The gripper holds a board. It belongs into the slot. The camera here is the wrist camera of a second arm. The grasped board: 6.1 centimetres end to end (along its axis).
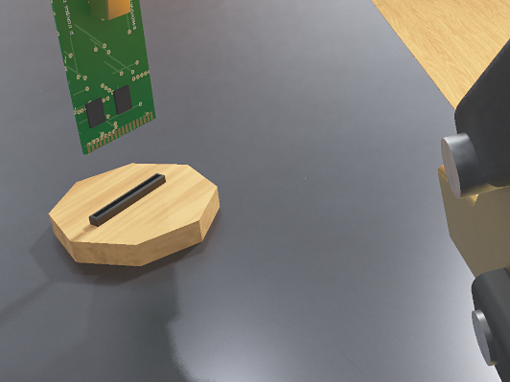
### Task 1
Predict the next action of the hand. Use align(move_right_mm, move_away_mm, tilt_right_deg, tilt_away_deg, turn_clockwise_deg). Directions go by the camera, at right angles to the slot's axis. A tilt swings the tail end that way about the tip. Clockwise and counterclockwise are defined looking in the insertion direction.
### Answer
align(-2.0, -3.4, -2, 3, -4)
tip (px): (120, 135)
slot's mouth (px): (128, 194)
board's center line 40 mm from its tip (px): (104, 39)
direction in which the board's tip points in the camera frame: [0.06, 0.82, 0.57]
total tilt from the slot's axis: 4 degrees
